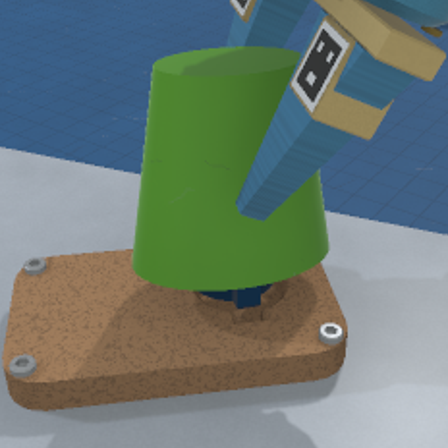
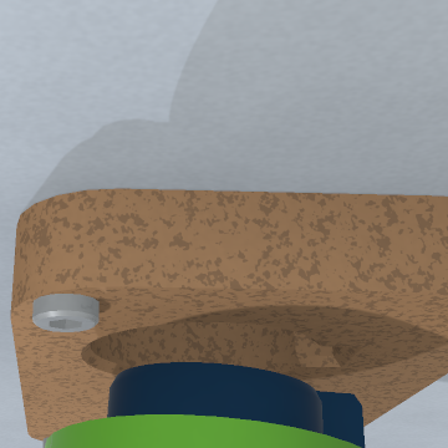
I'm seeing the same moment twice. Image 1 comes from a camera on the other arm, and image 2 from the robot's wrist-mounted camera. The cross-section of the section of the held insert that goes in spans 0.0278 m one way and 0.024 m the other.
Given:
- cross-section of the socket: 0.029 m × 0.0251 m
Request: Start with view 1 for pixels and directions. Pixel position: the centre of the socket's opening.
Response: (240, 282)

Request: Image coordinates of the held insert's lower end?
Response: (232, 278)

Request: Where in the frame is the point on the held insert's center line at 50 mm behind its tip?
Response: (230, 104)

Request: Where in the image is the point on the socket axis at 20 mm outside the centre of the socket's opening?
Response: (240, 221)

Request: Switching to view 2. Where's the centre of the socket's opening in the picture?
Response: (200, 355)

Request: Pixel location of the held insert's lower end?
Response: (214, 388)

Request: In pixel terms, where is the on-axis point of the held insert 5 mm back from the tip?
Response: (213, 437)

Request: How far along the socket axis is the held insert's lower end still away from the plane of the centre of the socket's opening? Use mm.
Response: 3.0 mm

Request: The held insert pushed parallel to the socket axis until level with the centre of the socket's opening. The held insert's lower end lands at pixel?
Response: (213, 360)

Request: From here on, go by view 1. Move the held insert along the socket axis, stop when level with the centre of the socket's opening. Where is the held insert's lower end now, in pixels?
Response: (232, 286)

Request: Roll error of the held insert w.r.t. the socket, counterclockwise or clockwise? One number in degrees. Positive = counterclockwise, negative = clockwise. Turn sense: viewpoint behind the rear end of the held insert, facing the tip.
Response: +7

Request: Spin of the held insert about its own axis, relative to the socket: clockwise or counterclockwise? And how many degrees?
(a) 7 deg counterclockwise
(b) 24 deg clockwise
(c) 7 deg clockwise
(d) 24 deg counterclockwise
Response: a

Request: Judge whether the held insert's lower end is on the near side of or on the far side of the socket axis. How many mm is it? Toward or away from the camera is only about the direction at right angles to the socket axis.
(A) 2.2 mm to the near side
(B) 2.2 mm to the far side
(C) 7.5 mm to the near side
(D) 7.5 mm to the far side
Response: A

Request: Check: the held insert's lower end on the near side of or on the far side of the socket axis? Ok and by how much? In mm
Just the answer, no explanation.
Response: Near side, 2.2 mm

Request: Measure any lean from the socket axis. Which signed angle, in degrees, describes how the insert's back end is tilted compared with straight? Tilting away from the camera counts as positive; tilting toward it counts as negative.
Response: +5°

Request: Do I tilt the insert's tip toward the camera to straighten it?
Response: No.

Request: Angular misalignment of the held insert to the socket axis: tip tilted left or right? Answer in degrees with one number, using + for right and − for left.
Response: +1

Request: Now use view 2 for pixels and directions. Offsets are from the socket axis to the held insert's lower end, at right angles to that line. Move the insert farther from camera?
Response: No

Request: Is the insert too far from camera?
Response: Yes
